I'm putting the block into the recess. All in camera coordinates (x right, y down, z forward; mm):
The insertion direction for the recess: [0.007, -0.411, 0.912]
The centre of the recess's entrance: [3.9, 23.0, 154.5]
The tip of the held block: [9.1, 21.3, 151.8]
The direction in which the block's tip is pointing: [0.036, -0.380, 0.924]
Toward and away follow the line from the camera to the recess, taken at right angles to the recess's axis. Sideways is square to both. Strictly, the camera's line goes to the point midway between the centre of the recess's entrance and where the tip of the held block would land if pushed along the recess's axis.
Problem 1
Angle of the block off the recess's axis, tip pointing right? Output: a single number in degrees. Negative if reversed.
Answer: +2
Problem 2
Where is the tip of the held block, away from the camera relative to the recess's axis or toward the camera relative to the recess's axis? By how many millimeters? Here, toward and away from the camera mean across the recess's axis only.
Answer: 2.3 mm toward
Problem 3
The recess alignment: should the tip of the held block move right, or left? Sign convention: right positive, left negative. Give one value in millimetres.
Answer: -5.3
